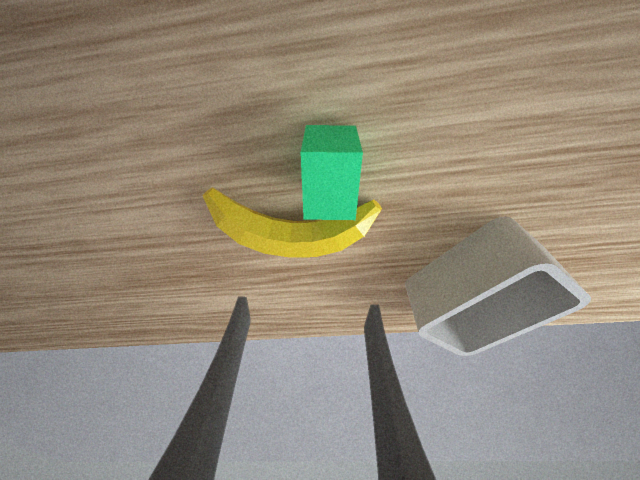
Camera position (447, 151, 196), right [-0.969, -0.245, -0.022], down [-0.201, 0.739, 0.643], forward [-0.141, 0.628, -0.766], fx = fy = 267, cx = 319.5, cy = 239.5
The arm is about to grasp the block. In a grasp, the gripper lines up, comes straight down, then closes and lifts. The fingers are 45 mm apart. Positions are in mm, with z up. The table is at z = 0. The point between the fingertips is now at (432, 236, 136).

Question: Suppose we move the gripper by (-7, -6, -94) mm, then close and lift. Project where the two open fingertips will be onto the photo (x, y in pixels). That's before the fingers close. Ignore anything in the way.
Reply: (293, 180) and (364, 185)

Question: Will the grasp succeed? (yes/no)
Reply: yes

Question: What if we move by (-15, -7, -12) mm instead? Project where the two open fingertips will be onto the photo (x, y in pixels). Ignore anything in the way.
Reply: (295, 279) and (406, 286)

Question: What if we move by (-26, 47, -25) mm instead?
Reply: (297, 326) and (375, 330)

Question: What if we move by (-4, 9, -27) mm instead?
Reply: (267, 273) and (361, 278)

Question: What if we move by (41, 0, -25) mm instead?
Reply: (163, 243) and (269, 250)

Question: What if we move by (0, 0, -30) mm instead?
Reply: (263, 253) and (359, 259)

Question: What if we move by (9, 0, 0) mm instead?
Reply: (223, 304) and (343, 311)

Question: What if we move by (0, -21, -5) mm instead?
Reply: (256, 260) and (387, 269)

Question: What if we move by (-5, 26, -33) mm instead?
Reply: (268, 286) and (352, 291)
